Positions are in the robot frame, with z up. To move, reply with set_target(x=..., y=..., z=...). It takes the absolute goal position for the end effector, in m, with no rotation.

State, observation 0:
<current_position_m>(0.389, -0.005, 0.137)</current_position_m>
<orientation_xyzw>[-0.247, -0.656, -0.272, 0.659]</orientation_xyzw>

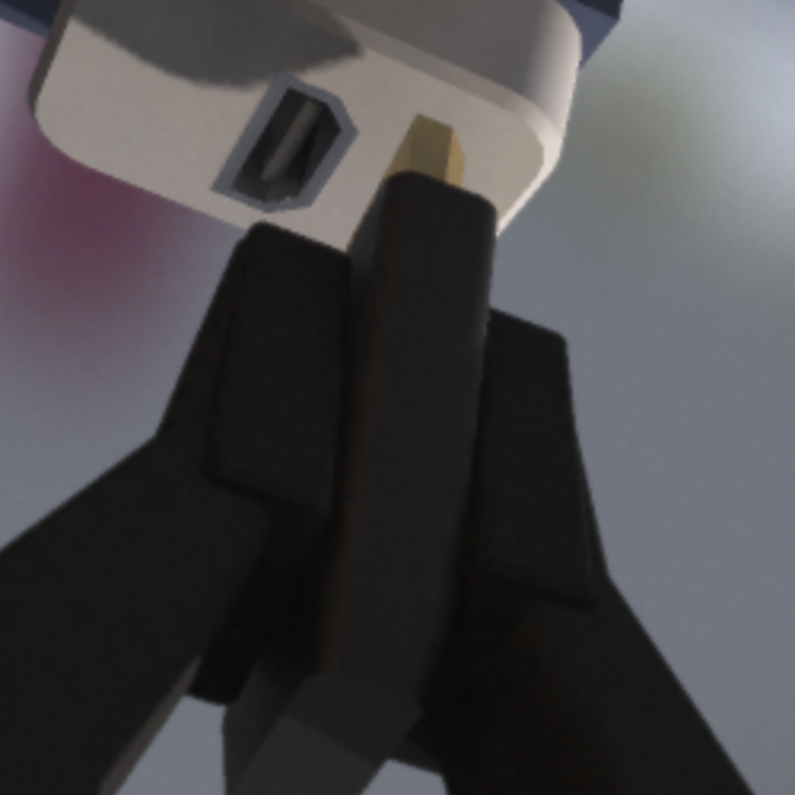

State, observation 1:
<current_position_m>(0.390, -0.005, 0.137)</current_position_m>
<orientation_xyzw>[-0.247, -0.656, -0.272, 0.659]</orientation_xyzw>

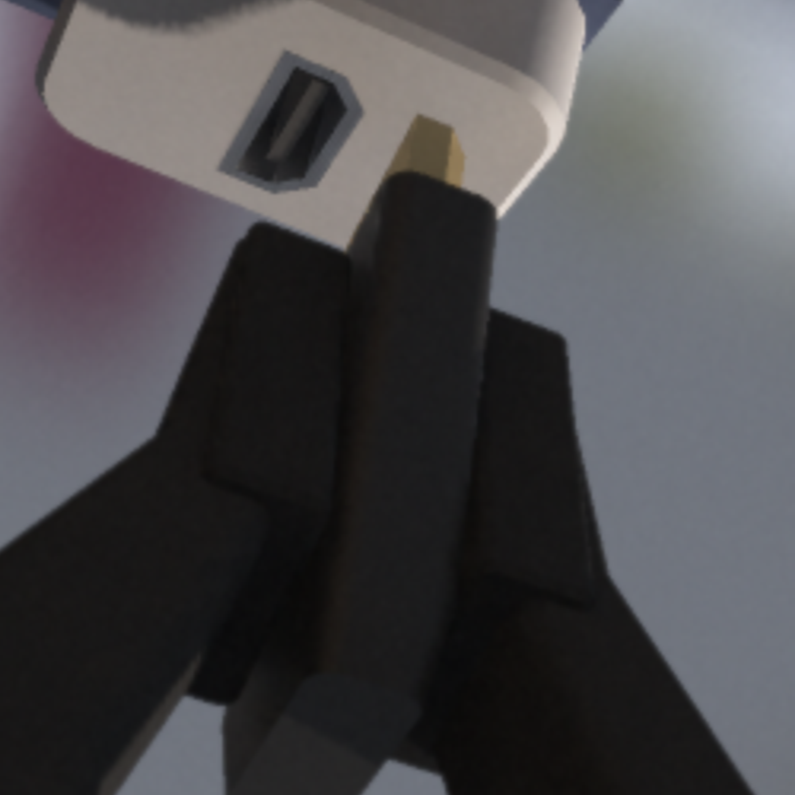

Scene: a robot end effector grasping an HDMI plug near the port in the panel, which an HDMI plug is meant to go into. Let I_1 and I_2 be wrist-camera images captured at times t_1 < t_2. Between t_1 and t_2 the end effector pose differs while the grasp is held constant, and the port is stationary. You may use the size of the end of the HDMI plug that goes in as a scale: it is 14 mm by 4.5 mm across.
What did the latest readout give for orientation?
[-0.247, -0.656, -0.272, 0.659]
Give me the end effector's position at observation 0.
(0.389, -0.005, 0.137)
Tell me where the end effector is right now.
(0.390, -0.005, 0.137)
